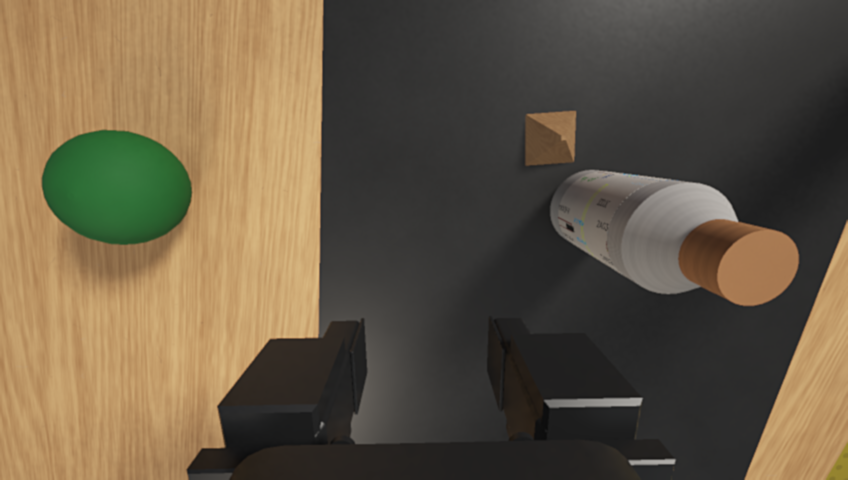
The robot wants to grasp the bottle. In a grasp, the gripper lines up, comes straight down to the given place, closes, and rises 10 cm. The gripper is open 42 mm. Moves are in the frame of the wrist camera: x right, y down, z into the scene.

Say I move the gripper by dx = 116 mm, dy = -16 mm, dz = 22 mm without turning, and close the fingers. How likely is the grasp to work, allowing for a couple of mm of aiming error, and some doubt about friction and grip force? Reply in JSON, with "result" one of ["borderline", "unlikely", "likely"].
{"result": "borderline"}

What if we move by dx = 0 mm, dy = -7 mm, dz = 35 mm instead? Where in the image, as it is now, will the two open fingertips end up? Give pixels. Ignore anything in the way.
(379, 305) and (473, 303)

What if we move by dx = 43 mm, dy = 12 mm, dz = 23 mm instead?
(479, 356) and (581, 354)

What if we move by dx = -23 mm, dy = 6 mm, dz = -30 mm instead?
(257, 401) and (419, 398)

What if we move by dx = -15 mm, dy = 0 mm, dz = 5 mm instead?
(325, 341) and (442, 339)
